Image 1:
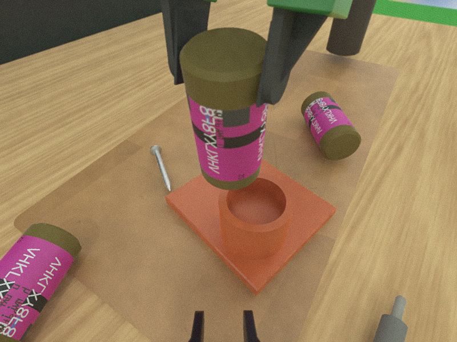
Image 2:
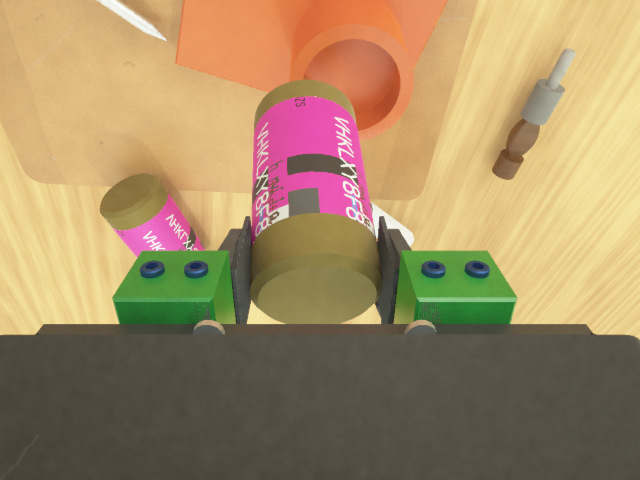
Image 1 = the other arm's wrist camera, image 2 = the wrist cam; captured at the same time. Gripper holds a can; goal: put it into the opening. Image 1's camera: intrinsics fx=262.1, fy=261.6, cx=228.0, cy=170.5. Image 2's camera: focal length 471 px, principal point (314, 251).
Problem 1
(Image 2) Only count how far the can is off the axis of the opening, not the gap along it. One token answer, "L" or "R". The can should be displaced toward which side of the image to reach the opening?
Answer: R

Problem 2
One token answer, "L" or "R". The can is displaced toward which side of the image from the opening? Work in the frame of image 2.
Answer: L

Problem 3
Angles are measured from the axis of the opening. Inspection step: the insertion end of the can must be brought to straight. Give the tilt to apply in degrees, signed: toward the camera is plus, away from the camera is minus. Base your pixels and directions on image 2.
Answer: -8°

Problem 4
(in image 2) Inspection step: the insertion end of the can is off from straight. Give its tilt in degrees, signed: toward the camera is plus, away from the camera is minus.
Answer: 8°

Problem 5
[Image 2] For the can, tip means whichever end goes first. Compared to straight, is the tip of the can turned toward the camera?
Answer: Yes

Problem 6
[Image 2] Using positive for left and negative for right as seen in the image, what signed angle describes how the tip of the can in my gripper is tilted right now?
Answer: 3°
